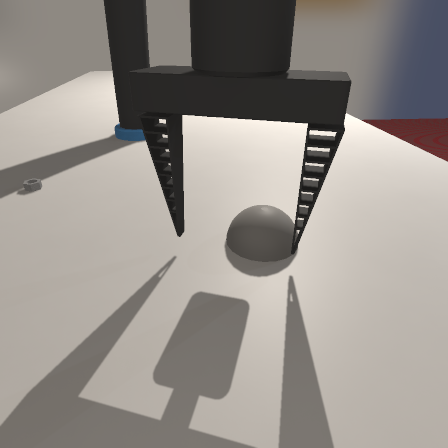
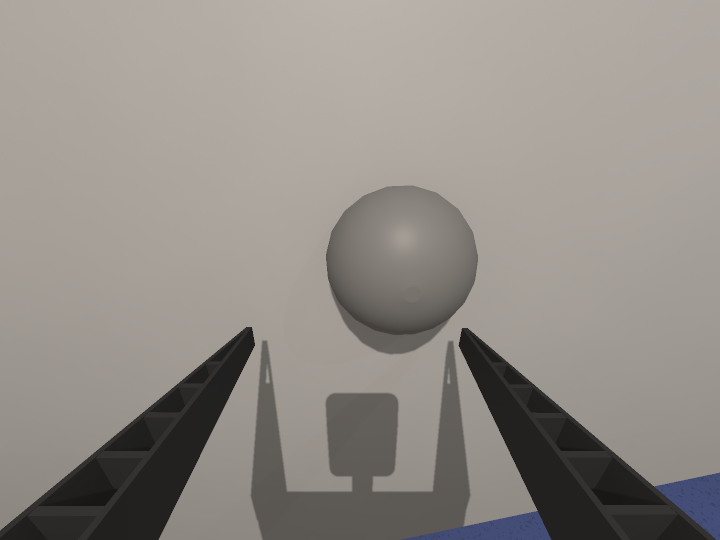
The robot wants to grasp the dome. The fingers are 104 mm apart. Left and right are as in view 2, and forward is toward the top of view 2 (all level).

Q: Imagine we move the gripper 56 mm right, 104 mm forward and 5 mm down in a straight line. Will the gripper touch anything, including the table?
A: No.
